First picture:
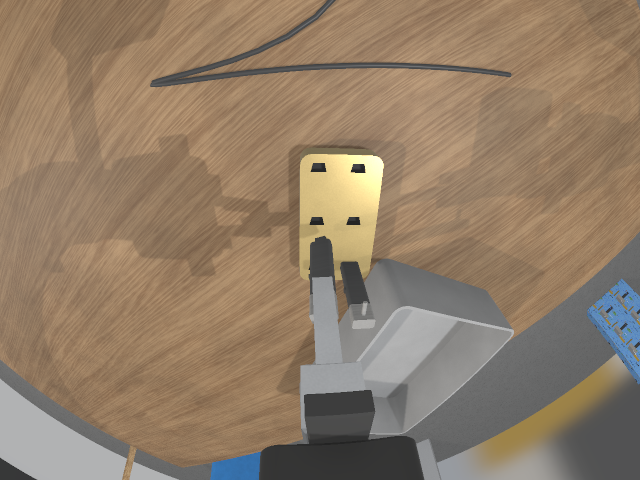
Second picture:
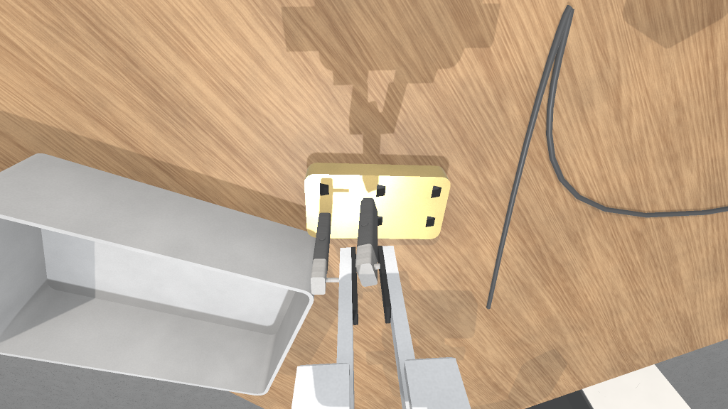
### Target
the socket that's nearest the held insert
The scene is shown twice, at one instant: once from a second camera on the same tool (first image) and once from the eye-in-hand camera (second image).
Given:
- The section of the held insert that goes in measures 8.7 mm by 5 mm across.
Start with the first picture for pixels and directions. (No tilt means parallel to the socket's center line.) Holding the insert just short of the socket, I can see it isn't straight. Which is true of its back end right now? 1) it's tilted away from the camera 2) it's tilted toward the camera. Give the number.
1
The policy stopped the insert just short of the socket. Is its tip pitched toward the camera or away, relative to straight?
Its tip is pitched toward the camera.
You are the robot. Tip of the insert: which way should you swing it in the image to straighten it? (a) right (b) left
b
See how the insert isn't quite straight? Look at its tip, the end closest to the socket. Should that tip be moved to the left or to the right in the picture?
Left
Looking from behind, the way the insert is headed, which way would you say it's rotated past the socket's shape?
Counterclockwise.
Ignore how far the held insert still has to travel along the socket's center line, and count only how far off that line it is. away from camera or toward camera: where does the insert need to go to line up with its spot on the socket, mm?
toward camera, 7.7 mm
